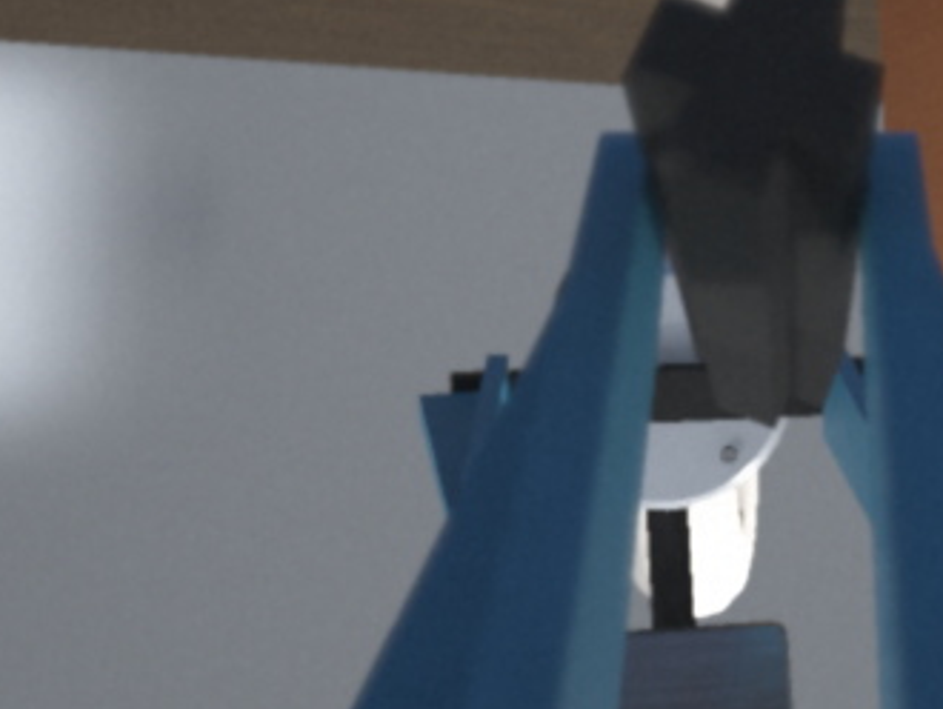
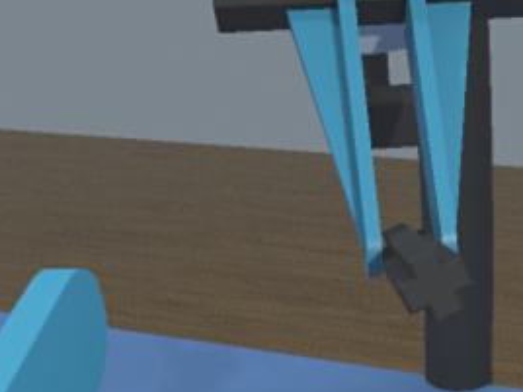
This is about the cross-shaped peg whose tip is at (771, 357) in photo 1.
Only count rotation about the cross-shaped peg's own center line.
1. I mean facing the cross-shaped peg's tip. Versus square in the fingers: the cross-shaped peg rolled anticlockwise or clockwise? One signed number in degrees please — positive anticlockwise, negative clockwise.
21
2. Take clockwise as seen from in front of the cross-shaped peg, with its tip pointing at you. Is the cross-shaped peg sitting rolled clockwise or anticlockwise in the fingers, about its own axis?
Anticlockwise
